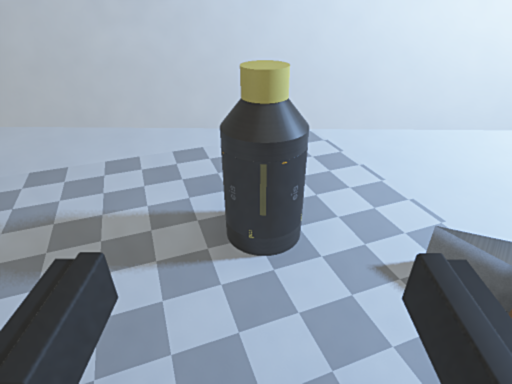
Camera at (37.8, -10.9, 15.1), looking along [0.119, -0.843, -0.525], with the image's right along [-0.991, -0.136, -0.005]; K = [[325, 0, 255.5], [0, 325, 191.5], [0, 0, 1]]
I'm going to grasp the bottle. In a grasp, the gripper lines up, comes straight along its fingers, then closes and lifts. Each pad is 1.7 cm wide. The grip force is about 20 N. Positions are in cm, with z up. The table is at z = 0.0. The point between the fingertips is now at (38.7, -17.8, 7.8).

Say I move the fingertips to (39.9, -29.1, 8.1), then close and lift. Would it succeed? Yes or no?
Yes
